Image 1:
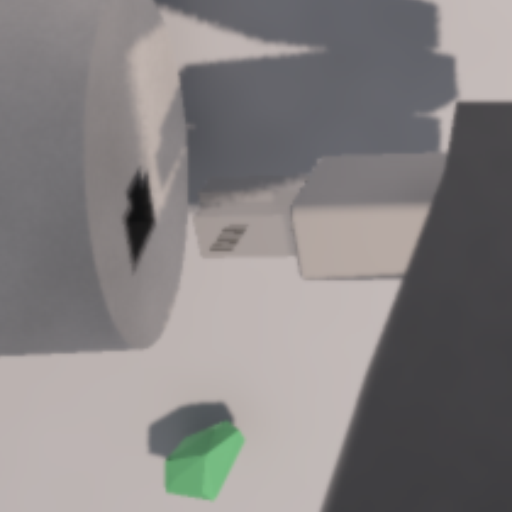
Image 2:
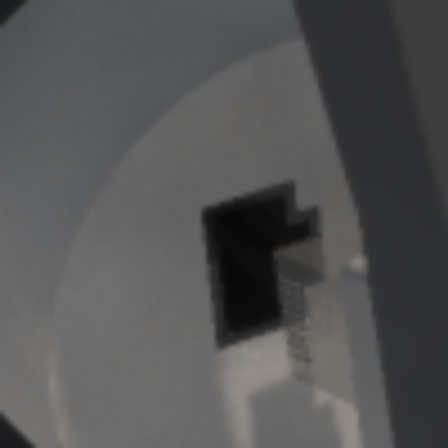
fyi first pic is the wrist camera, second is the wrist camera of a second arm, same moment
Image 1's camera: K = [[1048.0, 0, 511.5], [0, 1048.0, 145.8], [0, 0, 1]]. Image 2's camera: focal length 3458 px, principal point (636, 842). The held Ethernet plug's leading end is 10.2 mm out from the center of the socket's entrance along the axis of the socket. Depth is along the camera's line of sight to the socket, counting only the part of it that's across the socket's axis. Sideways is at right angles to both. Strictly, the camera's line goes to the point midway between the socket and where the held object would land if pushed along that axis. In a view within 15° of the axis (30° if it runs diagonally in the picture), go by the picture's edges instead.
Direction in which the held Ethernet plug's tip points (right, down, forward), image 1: [-0.99, 0.03, 0.10]
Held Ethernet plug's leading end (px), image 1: (210, 218)
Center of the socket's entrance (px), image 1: (140, 220)
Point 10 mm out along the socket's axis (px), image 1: (210, 218)
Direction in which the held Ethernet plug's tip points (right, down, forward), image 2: [-0.60, -0.35, 0.72]
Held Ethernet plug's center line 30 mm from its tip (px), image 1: (412, 213)
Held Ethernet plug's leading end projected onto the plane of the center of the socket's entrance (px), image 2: (257, 257)
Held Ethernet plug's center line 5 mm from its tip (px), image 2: (342, 317)
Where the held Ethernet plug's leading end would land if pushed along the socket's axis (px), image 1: (138, 221)
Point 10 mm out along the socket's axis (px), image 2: (309, 310)
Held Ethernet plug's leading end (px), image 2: (312, 303)
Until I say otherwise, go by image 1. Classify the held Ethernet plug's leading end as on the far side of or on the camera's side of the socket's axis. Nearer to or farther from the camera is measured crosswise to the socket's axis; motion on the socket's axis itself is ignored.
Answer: Camera's side
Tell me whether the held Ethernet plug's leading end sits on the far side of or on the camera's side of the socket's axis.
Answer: Camera's side
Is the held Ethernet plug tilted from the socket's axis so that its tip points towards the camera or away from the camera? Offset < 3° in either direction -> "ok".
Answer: Away
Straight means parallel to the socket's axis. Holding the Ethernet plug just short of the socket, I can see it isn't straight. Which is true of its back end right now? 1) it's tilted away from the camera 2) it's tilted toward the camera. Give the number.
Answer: 2
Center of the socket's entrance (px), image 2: (255, 265)
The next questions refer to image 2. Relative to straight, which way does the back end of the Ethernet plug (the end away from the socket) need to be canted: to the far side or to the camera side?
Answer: Far side
